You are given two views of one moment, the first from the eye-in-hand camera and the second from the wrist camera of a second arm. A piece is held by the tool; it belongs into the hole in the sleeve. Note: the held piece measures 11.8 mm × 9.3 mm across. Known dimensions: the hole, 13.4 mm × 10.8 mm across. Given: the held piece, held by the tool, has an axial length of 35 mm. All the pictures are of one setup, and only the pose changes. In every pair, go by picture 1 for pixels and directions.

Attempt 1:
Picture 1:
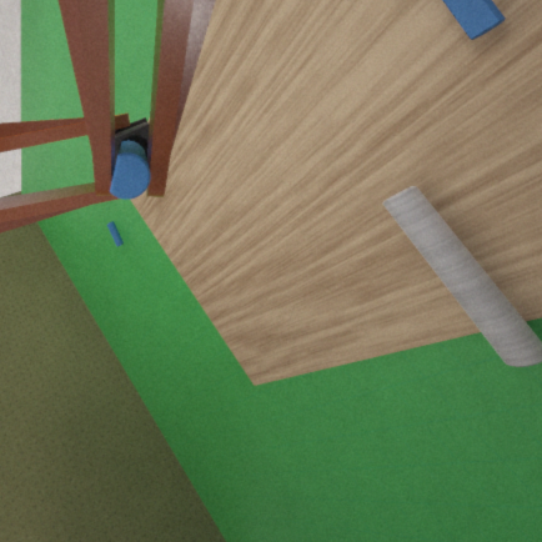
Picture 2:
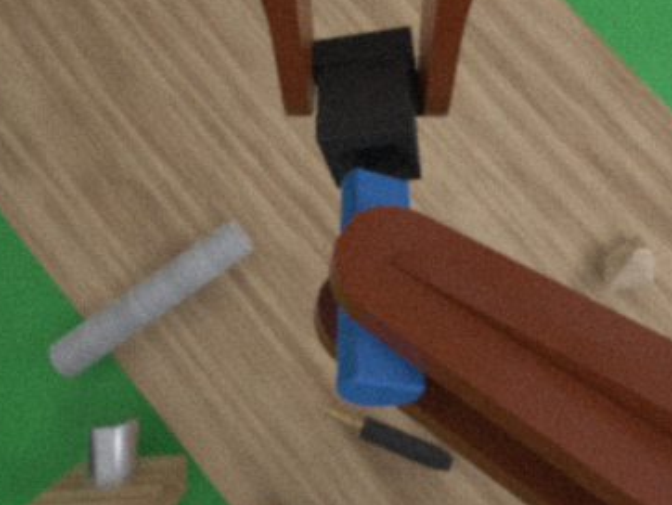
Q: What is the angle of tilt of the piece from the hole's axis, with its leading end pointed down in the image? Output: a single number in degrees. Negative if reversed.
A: -2
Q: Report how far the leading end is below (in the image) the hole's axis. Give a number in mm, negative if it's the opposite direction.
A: 0
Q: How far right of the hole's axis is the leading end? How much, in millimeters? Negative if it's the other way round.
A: -3
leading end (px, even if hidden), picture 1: (128, 158)
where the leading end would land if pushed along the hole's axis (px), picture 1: (126, 156)

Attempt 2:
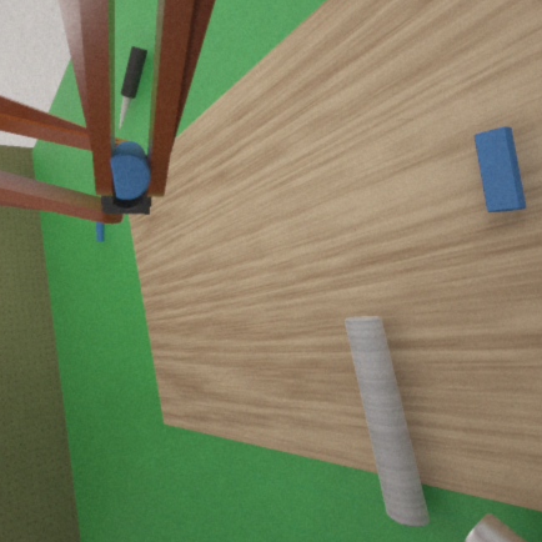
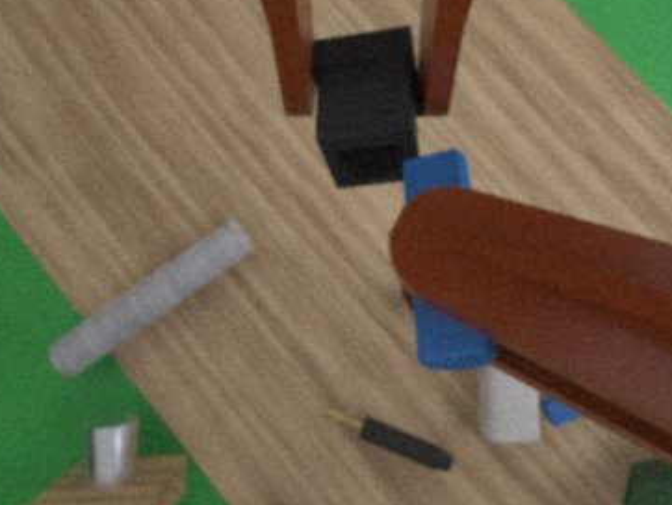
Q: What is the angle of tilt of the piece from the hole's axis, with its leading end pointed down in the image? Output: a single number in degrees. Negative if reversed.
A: 0
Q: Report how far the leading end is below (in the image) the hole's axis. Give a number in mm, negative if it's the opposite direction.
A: -12
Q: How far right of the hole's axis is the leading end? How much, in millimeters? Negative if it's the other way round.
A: 1
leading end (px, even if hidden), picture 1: (128, 158)
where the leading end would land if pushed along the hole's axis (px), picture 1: (128, 157)

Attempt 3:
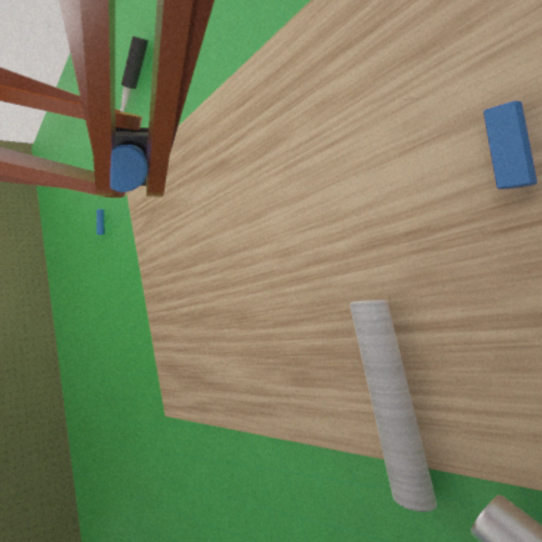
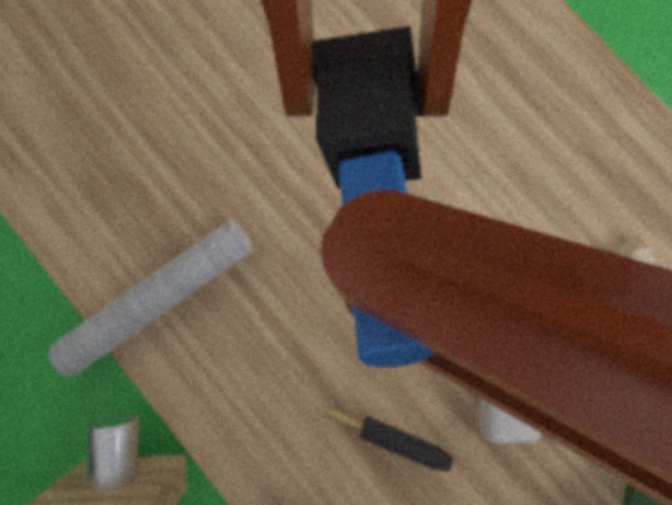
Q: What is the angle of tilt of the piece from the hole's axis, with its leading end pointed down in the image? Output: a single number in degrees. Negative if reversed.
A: 6
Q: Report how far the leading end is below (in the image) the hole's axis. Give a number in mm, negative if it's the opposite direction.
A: 0
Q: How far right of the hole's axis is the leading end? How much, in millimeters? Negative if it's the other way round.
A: 0
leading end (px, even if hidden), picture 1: (129, 162)
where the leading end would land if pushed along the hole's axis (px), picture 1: (129, 162)

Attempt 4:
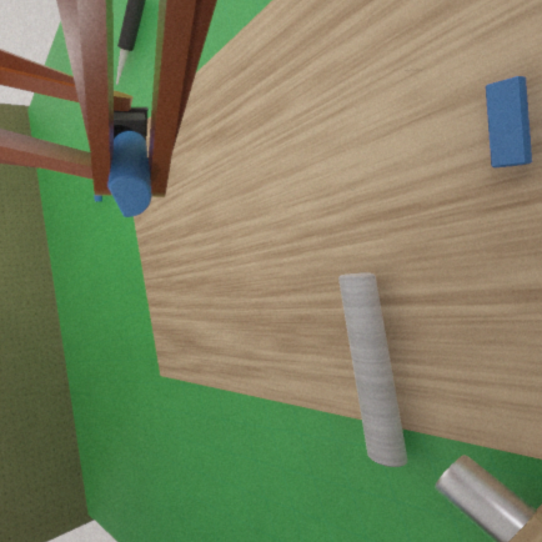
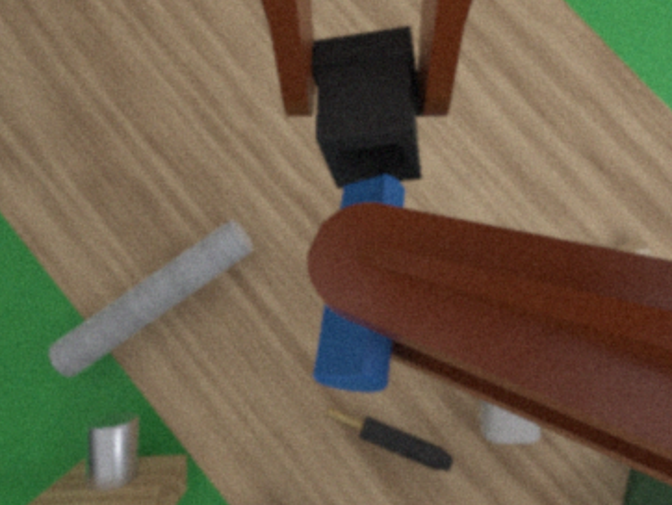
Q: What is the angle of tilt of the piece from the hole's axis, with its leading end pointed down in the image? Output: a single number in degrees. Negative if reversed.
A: -8
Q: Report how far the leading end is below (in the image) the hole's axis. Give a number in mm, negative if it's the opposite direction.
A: 0
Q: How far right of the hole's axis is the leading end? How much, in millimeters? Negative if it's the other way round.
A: 4
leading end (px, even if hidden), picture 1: (129, 148)
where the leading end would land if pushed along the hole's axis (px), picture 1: (129, 146)
